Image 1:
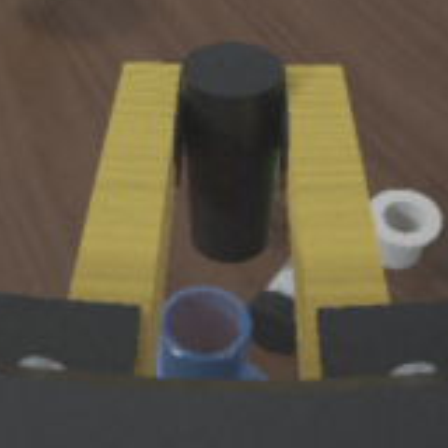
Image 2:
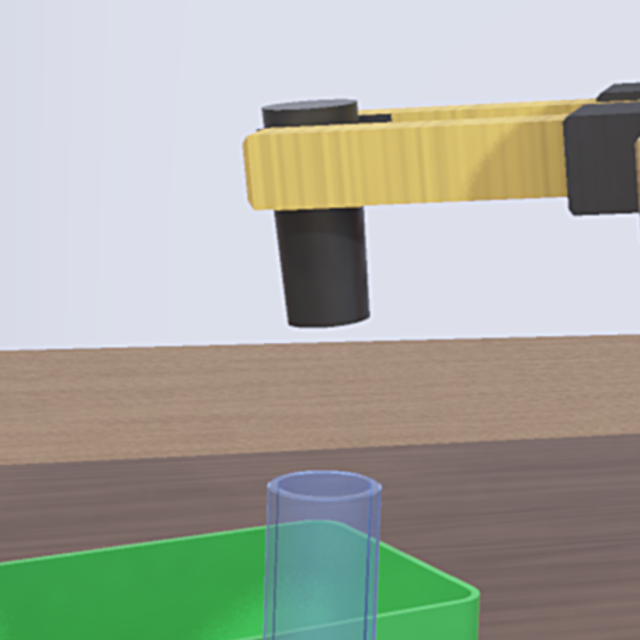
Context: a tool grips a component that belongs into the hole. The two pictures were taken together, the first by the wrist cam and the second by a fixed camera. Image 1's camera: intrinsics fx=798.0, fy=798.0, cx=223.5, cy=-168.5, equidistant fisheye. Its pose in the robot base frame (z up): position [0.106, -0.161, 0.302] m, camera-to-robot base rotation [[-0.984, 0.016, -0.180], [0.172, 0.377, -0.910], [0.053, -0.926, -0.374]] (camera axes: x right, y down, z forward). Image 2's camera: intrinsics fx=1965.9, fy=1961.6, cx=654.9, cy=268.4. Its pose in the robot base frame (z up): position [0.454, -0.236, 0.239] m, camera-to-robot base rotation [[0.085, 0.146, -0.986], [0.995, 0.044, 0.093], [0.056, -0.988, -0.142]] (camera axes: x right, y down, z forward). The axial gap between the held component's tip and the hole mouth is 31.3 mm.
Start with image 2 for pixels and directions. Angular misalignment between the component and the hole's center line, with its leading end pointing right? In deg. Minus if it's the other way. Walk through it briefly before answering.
Leading end at (329, 319)
30 mm back along its center line: (315, 164)
If it were straight, that would be at (334, 163)
The difference has a component of 19.2 px left
At about 5.38 px/mm, that's 19.2 / 5.38 = 3.6 mm
Its top leans asin(3.6 / 30) = 7° that way, so its leading end points right
Answer: 7
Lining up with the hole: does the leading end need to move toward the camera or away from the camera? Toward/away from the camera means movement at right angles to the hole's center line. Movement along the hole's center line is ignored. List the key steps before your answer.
Image 2: leading end at (329, 319), hole at (324, 484)
Image 1: leading end at (230, 236), hole at (204, 321)
Let g be the gap along the axis, d the offset away from image 2's camera, and s the offset to the right in image 2
s ≈ -0.2 mm
In image 2 it looks 31.3 mm out along the axis: 0.97 g + 0.25 d = 31.3
In image 1 it looks 4.0 mm across the axis (right is positive): 0.96 d + 0.28 s = 4.0
Solving: g = 31.2 mm, d = 4.2 mm
Answer: Toward
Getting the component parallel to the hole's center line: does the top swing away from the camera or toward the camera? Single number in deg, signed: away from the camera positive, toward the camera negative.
1
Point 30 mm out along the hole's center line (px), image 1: (209, 243)
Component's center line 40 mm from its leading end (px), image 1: (232, 74)
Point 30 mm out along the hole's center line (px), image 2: (329, 330)
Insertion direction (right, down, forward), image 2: [-0.06, 0.99, 0.14]
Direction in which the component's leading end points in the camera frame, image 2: [0.06, 0.98, 0.18]
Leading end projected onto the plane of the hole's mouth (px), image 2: (323, 478)
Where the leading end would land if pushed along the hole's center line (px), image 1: (222, 318)
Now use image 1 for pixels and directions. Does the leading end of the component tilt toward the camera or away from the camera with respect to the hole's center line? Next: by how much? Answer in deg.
Toward, 6°
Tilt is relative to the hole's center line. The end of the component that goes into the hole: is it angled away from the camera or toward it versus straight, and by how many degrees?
Toward the camera, 6°
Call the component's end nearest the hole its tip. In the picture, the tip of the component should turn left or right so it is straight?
left
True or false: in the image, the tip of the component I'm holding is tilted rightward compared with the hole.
True
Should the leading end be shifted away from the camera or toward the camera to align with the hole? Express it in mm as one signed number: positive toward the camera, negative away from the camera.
1.5
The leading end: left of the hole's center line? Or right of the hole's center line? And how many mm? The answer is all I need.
Right, 3.9 mm
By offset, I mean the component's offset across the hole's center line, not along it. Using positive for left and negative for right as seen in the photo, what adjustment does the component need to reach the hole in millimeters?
+3.9 mm
